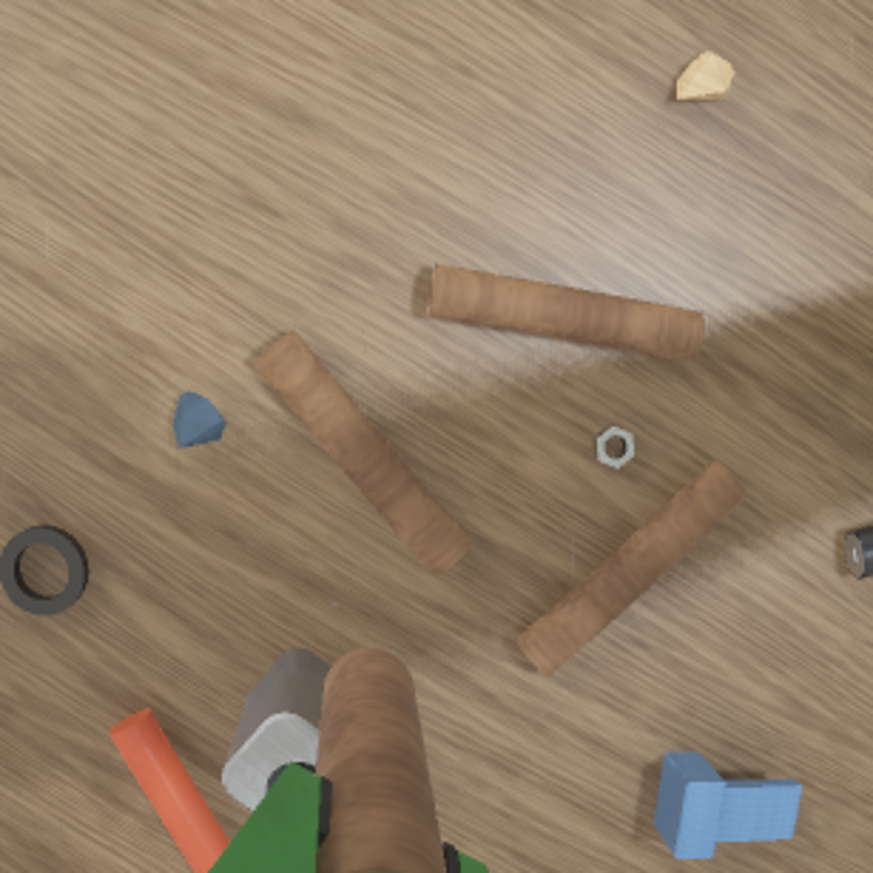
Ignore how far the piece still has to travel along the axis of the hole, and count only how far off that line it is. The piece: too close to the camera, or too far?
Too close

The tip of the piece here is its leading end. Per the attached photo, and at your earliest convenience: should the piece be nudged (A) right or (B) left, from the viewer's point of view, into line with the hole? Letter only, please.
B
